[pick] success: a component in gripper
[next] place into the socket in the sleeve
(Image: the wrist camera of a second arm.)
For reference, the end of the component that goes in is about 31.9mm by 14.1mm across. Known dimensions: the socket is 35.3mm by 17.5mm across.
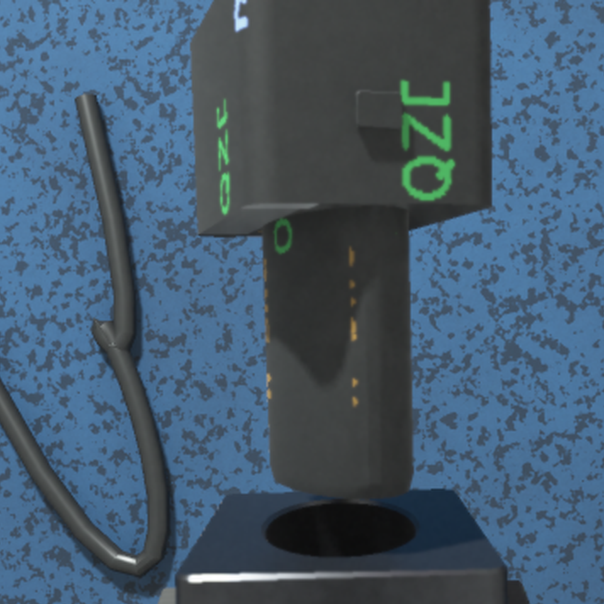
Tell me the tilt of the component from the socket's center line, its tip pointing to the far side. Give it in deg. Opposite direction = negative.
-1
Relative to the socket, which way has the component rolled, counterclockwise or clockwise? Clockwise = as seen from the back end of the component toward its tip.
Counterclockwise
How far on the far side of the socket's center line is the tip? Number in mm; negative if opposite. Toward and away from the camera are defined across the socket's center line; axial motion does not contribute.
-4.0
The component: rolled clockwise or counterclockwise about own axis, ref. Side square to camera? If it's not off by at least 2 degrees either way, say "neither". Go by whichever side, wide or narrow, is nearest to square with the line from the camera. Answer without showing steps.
Counterclockwise
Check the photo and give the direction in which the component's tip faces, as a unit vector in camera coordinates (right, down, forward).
[0.03, 0.99, 0.11]
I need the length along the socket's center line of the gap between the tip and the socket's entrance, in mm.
5.8 mm
